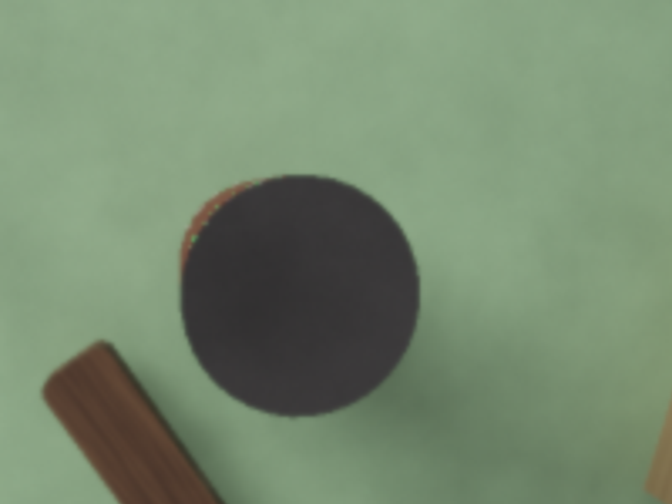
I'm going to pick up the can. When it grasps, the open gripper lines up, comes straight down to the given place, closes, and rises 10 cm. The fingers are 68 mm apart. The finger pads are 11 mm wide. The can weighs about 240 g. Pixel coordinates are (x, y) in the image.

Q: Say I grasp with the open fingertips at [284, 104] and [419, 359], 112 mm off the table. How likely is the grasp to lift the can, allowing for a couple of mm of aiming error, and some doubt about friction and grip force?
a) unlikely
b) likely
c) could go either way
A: c
